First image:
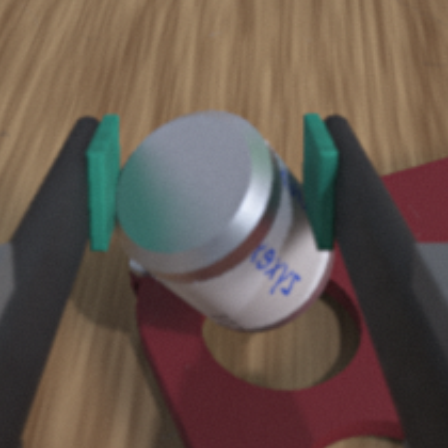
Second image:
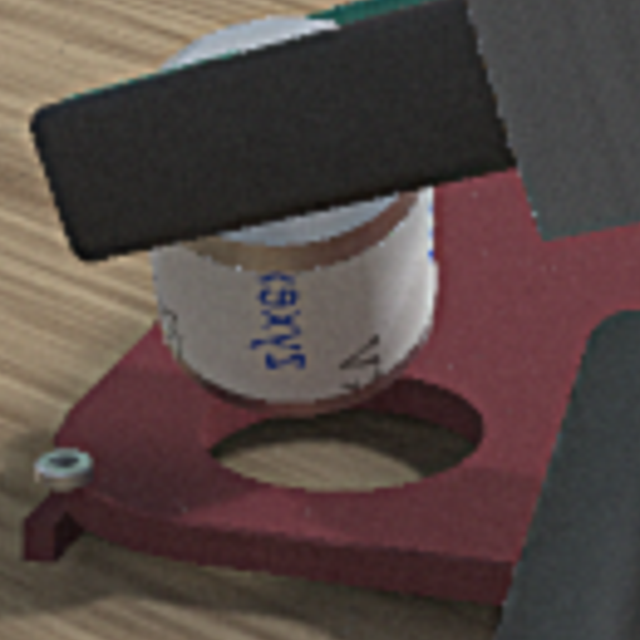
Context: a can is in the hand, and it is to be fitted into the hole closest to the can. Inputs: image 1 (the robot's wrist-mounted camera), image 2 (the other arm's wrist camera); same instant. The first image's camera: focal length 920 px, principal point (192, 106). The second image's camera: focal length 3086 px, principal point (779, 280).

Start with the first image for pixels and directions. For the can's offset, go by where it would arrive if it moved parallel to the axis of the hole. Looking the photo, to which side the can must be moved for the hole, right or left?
Right

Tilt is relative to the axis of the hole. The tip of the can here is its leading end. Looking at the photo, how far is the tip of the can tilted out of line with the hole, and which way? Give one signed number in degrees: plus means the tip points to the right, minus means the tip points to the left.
23°

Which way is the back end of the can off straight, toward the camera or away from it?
Toward the camera, by 22°.

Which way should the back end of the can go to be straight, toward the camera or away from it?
Away from the camera, by 22°.

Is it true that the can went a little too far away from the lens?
Yes

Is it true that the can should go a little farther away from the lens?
No
